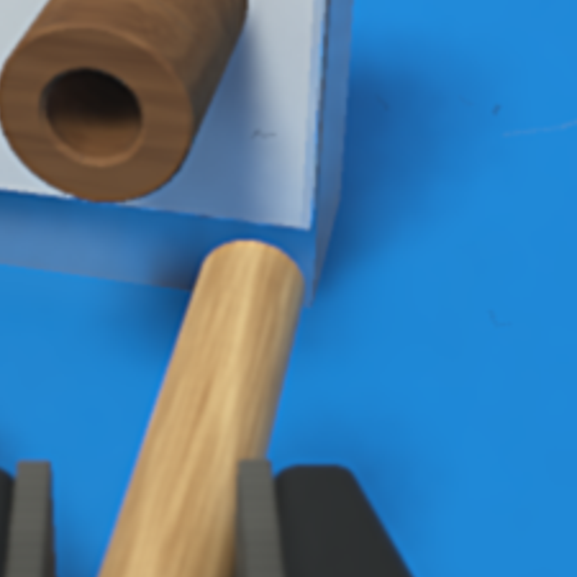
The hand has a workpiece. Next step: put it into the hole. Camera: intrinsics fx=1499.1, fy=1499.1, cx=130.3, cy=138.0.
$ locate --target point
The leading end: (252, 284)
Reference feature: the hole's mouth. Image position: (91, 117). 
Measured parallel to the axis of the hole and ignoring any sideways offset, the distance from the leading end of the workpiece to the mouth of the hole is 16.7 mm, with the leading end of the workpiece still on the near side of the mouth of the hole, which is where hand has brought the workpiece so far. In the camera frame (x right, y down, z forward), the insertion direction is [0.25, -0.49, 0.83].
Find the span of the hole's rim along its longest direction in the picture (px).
101 px
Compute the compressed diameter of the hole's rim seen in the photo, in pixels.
84 px
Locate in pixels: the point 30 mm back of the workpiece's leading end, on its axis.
(177, 545)
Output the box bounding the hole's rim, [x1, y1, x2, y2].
[43, 72, 140, 161]
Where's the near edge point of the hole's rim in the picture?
(107, 77)
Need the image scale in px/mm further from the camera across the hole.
8.7
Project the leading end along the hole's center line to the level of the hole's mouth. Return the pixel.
(284, 183)
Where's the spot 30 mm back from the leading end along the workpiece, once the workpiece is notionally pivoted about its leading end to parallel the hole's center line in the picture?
(173, 531)
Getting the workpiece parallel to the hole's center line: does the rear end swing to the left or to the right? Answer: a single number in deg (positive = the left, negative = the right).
1
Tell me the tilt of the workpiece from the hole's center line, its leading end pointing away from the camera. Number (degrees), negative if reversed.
-2
